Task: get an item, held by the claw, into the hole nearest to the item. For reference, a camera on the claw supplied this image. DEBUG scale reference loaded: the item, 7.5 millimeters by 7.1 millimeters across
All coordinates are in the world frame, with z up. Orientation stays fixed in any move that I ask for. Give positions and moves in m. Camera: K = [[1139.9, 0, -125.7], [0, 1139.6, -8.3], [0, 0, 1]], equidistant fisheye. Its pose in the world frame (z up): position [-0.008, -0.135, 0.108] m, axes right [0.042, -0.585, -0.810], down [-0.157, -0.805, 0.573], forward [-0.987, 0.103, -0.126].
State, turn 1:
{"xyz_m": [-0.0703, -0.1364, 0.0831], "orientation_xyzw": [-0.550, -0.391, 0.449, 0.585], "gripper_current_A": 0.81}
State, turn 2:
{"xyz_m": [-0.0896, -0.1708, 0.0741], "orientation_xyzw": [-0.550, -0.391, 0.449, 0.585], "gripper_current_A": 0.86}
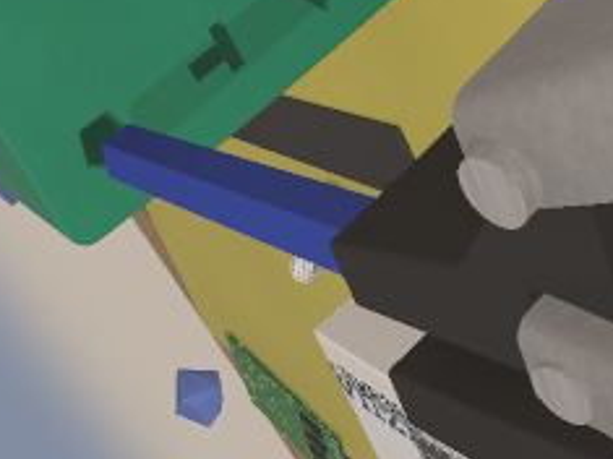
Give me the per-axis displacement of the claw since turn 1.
[-0.0193, -0.0344, -0.0090]
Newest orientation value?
[-0.550, -0.391, 0.449, 0.585]
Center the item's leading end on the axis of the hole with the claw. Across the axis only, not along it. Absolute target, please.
[-0.0894, -0.1701, 0.0742]
